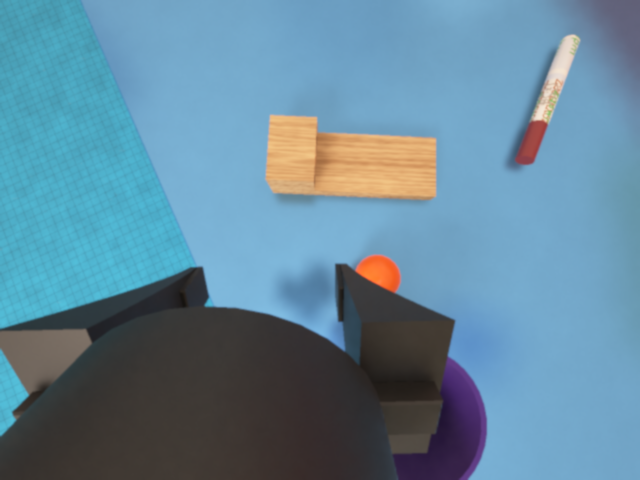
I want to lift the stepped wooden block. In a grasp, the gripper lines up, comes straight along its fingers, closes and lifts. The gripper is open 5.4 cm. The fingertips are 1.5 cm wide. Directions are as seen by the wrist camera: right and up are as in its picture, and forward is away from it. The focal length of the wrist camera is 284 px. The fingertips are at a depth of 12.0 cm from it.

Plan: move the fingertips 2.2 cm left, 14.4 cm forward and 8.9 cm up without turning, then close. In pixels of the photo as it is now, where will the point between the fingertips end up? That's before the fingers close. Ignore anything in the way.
(273, 162)

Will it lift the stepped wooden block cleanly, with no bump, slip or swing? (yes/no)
no
